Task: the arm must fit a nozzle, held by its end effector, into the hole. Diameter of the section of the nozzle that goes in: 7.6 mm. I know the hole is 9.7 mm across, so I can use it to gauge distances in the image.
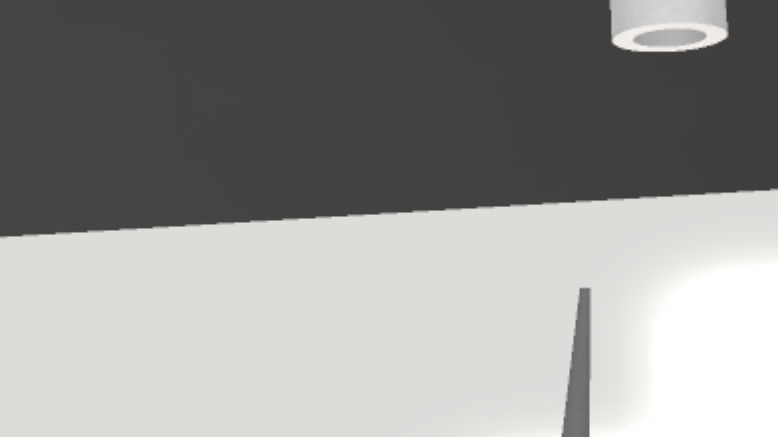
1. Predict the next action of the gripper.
Swing the nozzle's back end 5 deg right, pivoting on its tip. Shift the nozzle 13.2 mm right and 29.3 mm to the near side. Then slide it straight in.
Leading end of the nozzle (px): [585, 288]
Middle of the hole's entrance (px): [670, 38]
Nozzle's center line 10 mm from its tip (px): [580, 361]
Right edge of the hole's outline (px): [706, 36]
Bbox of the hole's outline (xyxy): [633, 28, 706, 47]
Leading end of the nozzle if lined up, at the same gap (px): [684, 275]
